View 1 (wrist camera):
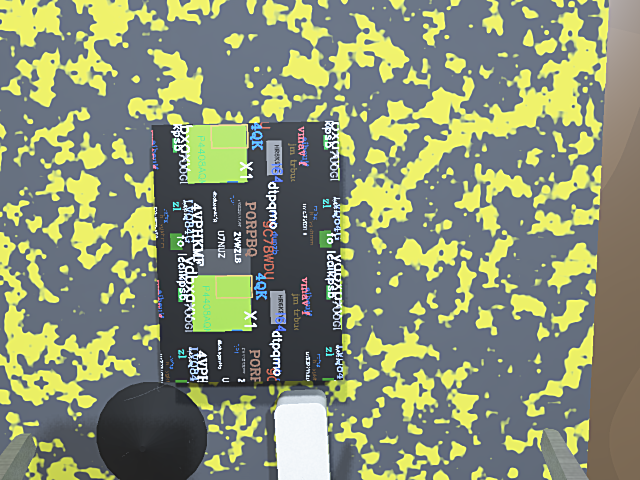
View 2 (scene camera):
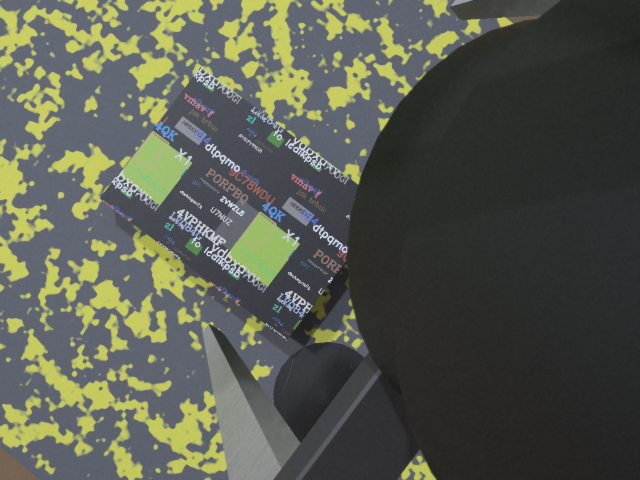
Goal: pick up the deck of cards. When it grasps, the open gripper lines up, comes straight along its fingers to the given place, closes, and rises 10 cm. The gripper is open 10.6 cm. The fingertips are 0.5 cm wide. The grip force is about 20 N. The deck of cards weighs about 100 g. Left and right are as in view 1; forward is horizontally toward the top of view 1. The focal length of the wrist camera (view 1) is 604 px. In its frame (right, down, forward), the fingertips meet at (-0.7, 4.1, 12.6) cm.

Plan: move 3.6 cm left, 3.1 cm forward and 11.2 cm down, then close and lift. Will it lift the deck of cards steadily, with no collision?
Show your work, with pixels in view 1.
Open fingertips: (80, 247) and (351, 243)
Their height above the table: 0.8 cm
Way in: clear.
The fingers overlap it by 1.4 cm from their tips.
Width at the pads: 6.8 cm
Once gripped, the pads press on it head-on.
Weight: about 100 g
Center of mass: (251, 251)
The pads can hold that.
Answer: Yes.

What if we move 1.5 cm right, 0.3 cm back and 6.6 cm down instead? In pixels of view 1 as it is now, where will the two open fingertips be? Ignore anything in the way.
(182, 368) and (516, 364)

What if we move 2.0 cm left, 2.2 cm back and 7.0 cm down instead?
(80, 420) and (404, 417)

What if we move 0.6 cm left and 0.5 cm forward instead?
(4, 418) and (513, 414)
